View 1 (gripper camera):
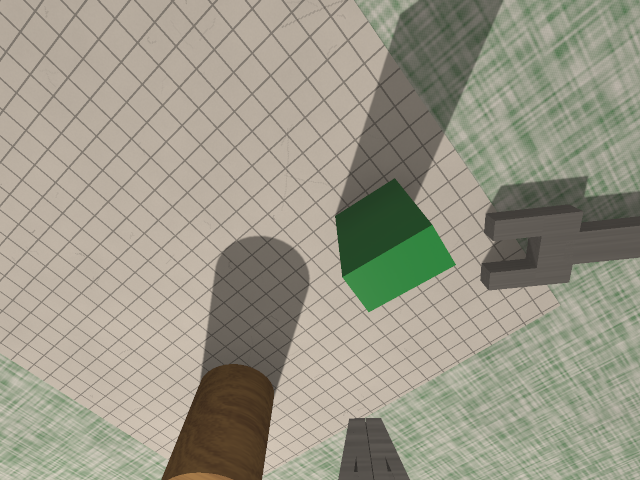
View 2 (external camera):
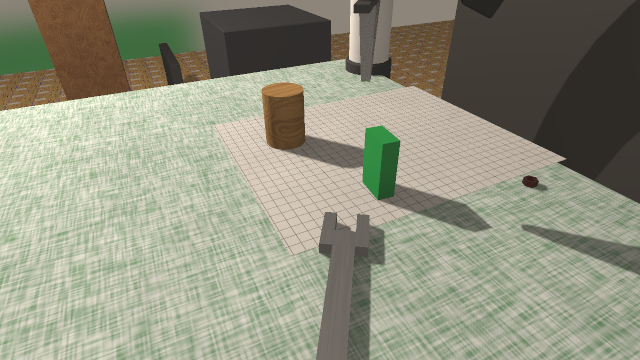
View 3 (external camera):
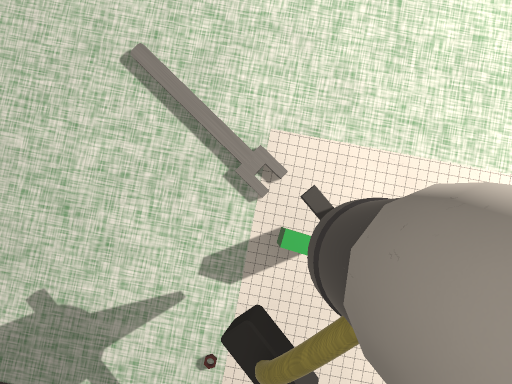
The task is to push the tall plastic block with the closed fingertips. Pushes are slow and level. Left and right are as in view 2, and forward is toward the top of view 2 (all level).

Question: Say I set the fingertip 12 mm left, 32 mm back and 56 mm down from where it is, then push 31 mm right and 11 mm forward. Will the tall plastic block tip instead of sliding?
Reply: Yes
